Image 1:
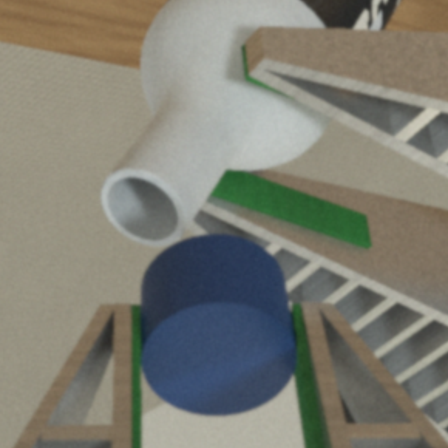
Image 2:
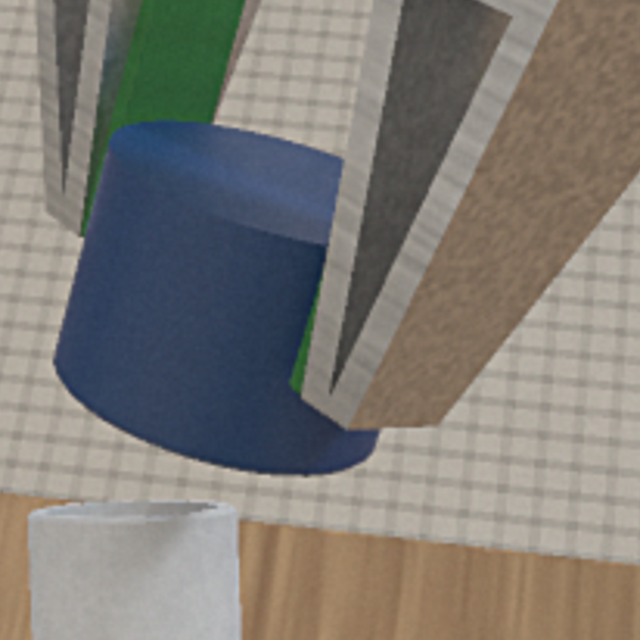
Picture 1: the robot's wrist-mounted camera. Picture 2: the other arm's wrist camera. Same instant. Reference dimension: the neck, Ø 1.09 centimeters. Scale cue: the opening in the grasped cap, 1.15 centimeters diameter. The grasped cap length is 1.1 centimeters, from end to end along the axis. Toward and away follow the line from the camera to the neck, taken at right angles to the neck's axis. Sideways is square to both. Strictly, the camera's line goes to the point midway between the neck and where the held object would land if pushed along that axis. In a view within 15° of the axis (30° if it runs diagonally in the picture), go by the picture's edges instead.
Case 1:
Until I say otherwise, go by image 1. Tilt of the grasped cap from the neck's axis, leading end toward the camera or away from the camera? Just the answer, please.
away
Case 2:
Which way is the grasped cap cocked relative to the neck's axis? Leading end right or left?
left
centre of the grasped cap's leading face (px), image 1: [212, 289]
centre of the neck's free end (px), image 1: [142, 209]
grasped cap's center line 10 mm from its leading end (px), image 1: [218, 352]
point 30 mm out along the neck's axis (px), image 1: [15, 386]
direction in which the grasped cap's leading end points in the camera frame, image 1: [0.01, -0.55, 0.83]
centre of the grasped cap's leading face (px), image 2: [213, 403]
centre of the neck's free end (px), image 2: [131, 509]
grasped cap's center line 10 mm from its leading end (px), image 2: [269, 208]
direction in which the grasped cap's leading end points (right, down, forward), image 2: [-0.23, 0.90, 0.38]
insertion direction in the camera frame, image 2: [0.04, 1.00, 0.05]
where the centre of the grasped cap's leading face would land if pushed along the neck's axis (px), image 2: [217, 525]
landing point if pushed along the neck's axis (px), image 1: [232, 256]
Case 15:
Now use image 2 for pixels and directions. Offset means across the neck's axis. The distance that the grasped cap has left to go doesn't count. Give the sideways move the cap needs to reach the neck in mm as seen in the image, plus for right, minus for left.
-4.2 mm
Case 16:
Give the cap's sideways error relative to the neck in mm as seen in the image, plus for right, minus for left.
+4.2 mm
